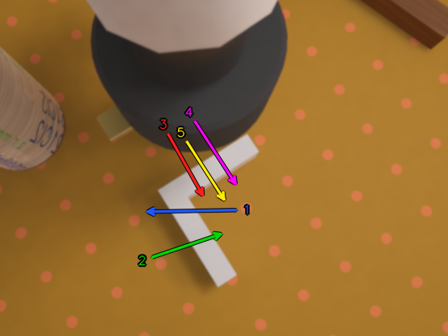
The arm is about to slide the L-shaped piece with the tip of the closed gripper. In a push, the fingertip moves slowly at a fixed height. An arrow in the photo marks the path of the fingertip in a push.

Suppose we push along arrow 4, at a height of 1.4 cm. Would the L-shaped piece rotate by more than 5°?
Yes.
